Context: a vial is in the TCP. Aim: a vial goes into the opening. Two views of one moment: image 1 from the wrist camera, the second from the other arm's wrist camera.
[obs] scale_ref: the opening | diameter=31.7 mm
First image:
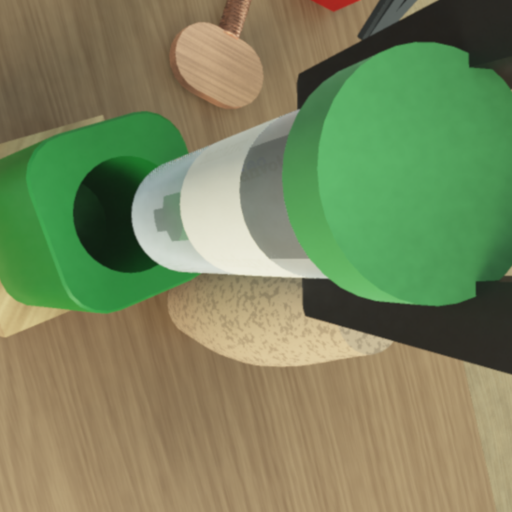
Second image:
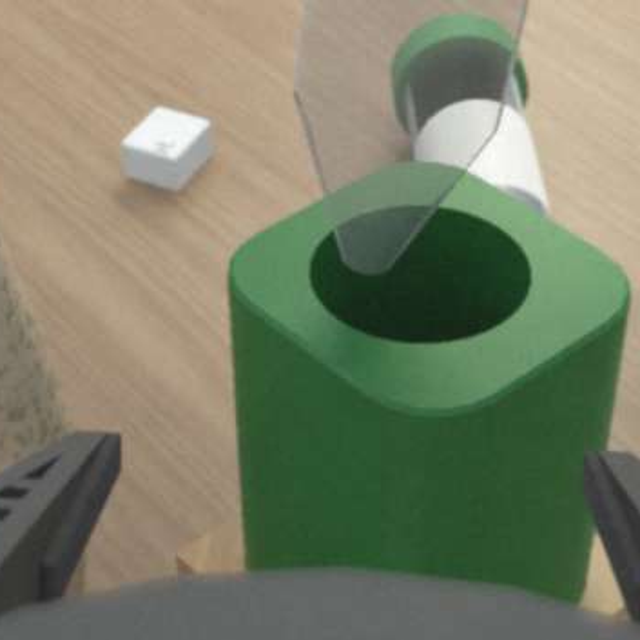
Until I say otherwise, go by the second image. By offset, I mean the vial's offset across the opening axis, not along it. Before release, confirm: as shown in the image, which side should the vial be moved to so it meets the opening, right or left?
Right
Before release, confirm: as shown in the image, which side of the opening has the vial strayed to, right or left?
Left
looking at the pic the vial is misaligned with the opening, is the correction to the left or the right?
to the right
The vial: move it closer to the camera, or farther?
Farther
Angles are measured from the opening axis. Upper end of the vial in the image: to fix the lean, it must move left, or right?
left
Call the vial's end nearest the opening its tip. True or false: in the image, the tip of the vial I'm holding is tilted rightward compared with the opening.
False
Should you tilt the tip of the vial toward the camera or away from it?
away
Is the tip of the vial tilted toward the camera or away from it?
toward
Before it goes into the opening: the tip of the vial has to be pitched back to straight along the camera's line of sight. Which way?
Away from the lens
